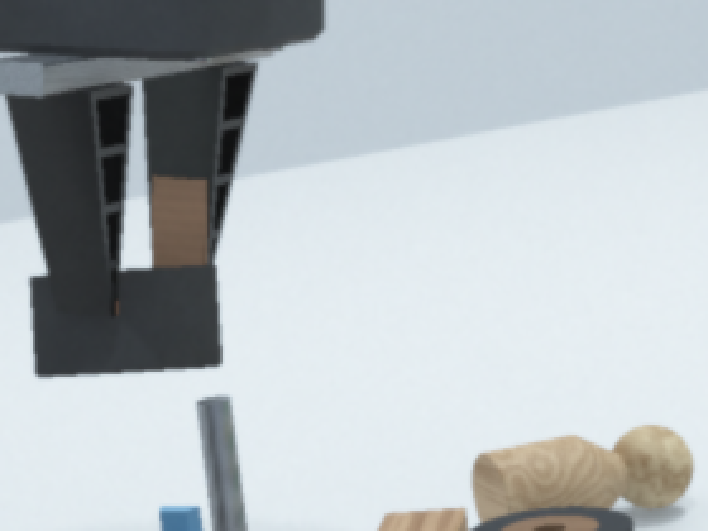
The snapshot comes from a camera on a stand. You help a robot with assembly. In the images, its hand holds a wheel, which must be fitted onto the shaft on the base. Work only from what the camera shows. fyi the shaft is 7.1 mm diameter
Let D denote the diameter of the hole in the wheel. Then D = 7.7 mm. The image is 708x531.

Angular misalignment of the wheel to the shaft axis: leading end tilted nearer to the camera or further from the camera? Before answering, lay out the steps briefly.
If it were straight, the wheel would be seen about 79° from end-on
It's seen about 90° from end-on
Its upper end leans 90 - 79 = 11° further from the camera, so its leading end points nearer to the camera
=> Nearer
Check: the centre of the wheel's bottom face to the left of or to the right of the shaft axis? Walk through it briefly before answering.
Leading end at (129, 372), shaft at (213, 400)
Gap along the axis ≈ 5.5 mm
Pushed straight on, it lands at (132, 399)
Its miss has a component of 79.8 px to the left
Scale that way ≈ 5.03 px/mm
Offset = 79.8 / 5.03 = 15.9 mm
=> Left
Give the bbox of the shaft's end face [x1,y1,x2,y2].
[195, 395, 231, 404]
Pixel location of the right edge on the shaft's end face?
(231, 397)
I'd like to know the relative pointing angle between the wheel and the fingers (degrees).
12 deg
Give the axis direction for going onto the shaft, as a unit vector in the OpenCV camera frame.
[0.13, 0.98, 0.16]
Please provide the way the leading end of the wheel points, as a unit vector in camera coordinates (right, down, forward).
[0.06, 1.00, -0.03]
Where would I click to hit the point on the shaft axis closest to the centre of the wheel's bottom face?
(209, 372)
